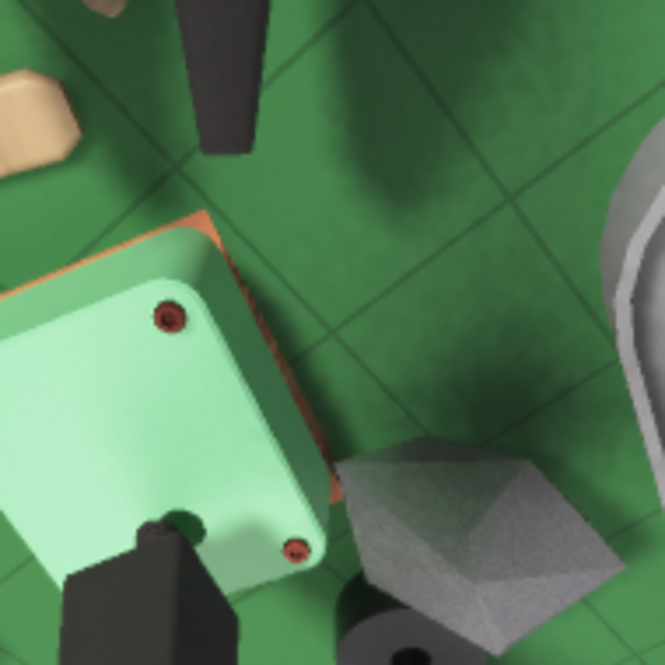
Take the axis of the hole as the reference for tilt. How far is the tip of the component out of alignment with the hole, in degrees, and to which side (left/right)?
7 degrees, left
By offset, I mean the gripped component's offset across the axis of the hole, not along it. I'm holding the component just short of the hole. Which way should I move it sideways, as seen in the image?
Right.
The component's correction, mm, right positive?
3.6 mm
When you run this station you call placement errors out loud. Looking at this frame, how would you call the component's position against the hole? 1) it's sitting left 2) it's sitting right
1
